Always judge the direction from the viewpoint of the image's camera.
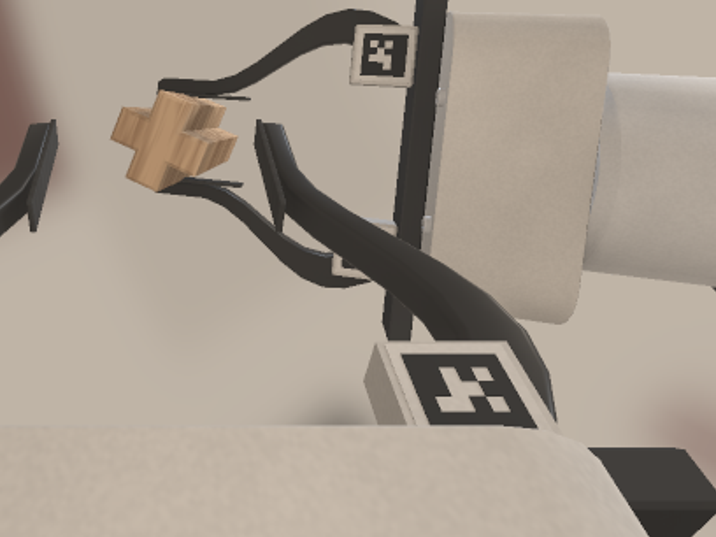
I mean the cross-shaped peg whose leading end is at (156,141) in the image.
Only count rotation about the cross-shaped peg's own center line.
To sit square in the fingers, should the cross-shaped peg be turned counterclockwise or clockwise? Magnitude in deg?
18° counterclockwise

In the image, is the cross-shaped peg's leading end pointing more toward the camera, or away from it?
Toward

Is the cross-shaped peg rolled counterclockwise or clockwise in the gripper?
Clockwise
